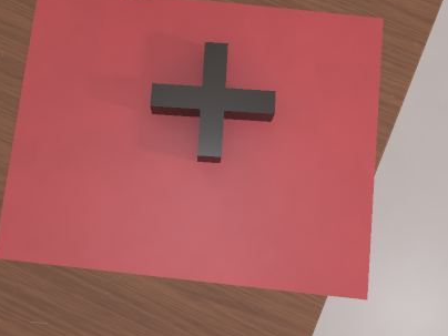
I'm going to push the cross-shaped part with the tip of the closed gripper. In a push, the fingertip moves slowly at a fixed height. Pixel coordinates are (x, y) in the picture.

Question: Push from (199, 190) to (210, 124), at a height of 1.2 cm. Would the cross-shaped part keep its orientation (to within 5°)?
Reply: Yes.
